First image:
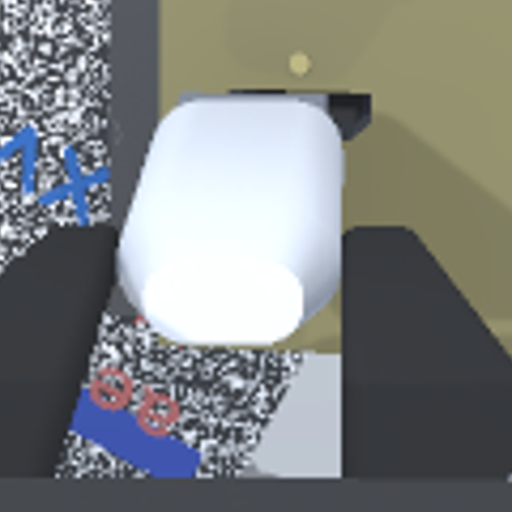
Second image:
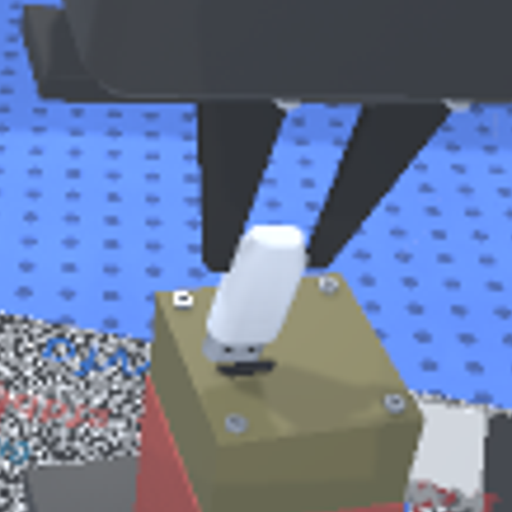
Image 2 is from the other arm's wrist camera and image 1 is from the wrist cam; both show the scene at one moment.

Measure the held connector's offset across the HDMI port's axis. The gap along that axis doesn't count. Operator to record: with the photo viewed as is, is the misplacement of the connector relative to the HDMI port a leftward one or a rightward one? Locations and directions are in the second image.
Leftward
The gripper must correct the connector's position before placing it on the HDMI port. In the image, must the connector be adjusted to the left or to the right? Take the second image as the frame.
To the right
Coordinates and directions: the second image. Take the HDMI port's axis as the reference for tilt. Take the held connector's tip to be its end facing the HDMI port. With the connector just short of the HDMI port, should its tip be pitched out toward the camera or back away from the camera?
Out toward the camera
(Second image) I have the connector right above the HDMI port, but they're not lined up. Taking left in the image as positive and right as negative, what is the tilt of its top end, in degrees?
-9°
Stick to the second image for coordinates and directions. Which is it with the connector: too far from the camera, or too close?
Too close to the camera, 1 mm.
